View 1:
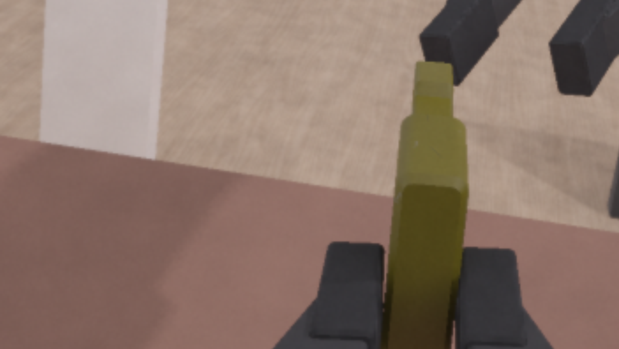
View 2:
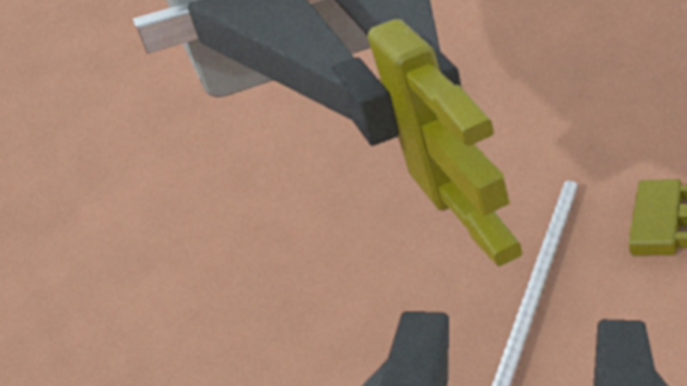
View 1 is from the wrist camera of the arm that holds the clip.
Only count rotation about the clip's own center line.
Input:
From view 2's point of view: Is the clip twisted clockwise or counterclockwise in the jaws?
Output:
counterclockwise
